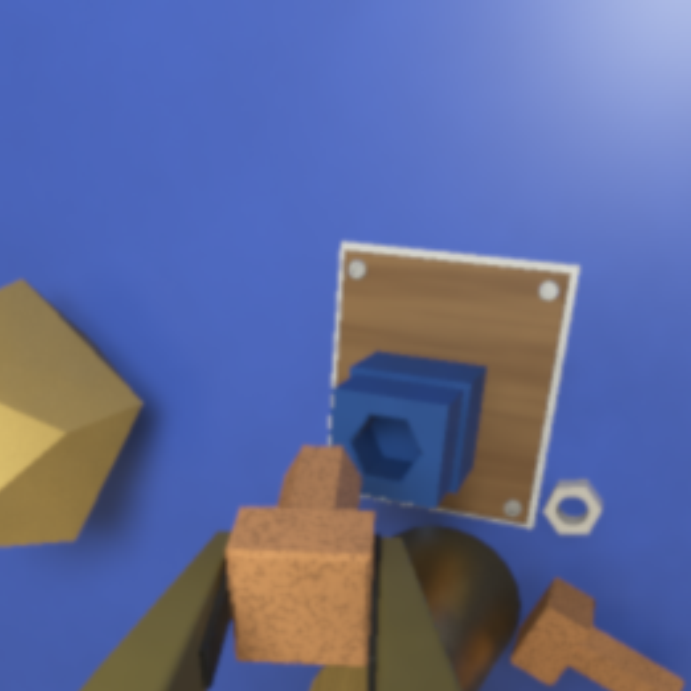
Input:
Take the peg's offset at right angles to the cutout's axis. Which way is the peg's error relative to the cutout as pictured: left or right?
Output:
Left
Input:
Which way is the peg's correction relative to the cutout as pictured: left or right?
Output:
Right
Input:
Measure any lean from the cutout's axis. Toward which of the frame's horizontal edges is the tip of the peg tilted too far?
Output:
Toward the top edge
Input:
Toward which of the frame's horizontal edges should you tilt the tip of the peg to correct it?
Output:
Toward the bottom edge
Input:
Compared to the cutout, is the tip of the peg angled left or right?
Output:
Left.
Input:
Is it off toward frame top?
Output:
Yes
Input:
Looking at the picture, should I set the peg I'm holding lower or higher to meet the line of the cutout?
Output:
lower
